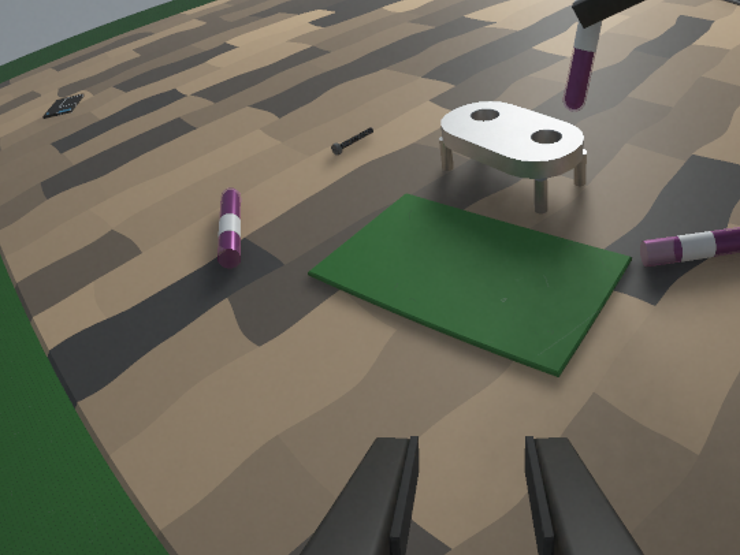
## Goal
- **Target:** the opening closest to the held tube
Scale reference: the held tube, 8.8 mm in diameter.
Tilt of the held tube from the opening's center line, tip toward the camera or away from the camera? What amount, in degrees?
Toward, 14°
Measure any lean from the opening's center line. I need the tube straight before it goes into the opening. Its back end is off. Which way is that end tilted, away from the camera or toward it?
Away from the camera.
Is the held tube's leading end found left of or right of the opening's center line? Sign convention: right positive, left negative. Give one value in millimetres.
9.9
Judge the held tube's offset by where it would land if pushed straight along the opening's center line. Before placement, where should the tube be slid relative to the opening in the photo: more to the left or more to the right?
It should be slid more to the left.
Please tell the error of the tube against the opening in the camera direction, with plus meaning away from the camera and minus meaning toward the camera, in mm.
+2.9 mm
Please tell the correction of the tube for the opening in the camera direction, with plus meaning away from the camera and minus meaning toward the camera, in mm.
-2.9 mm
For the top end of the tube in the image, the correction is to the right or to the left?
left
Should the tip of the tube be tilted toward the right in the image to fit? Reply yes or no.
yes
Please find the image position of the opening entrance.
(546, 136)
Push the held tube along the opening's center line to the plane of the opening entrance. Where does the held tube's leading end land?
(571, 132)
